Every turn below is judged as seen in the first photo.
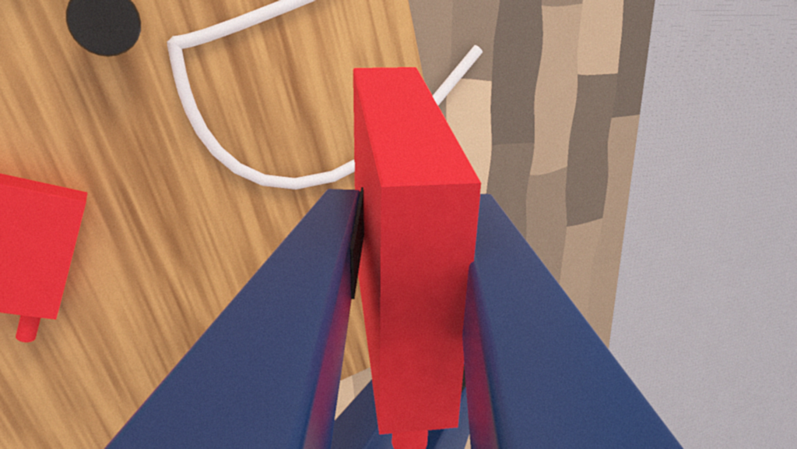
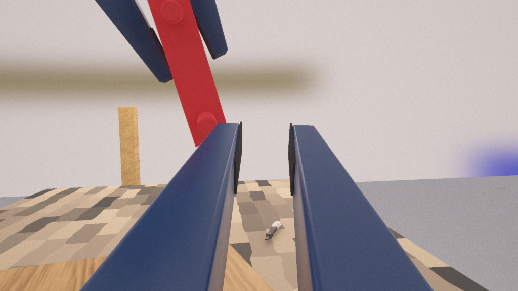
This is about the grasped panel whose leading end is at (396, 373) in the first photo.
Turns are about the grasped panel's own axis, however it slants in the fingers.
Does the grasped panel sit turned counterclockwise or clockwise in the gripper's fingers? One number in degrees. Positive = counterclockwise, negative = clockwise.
9.2
